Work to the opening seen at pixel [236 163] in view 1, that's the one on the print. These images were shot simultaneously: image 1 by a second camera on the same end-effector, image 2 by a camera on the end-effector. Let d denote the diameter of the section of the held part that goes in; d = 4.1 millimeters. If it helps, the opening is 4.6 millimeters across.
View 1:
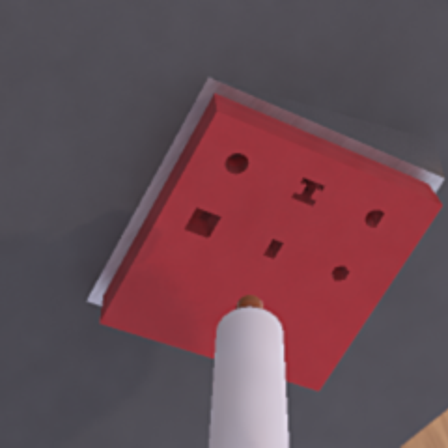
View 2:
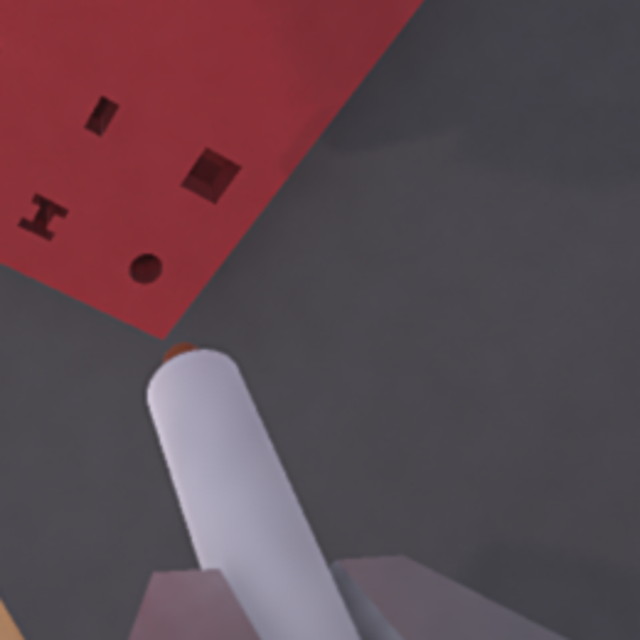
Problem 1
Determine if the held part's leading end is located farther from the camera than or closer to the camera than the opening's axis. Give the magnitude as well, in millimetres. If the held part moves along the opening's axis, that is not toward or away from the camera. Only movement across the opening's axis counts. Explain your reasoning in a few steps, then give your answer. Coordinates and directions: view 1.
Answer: View 1: leading end at (249, 305), opening at (236, 163)
View 2: leading end at (181, 357), opening at (145, 269)
Let g be the gap along the axis, d the offset away from view 1's camera, and s the offset to the right in view 1
s ≈ -1.9 mm
In view 1 it looks 21.2 mm out along the axis: 0.53 g + 0.85 d + 0.01 s = 21.2
In view 2 it looks 9.9 mm out along the axis: 0.51 g - 0.86 d - 0.07 s = 9.9
Solving: g = 29.9 mm, d = 6.3 mm
=> farther, 6.3 mm

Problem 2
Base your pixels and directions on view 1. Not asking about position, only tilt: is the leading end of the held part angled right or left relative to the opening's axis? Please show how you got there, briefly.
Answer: Leading end at (249, 305)
20 mm back along its center line: (248, 423)
If it were straight, that would be at (268, 421)
The difference has a component of 19.3 px left
At about 8.0 px/mm, that's 19.3 / 8.0 = 2.4 mm
Its rear end leans asin(2.4 / 20) = 7° that way, so its leading end points right
=> right

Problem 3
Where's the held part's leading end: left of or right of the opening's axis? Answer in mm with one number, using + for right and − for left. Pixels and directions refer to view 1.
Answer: -1.9
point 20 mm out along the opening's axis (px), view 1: (248, 228)
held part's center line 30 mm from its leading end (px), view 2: (259, 559)
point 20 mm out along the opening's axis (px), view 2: (157, 354)
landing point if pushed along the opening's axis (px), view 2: (158, 224)
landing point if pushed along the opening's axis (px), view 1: (231, 192)
